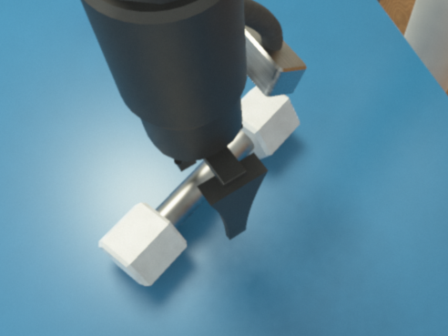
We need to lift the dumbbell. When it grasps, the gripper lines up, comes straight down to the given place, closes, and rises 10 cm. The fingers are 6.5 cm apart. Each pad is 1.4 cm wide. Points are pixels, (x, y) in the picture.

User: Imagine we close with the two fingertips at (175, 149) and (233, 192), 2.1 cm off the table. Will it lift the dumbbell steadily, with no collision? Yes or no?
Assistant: Yes
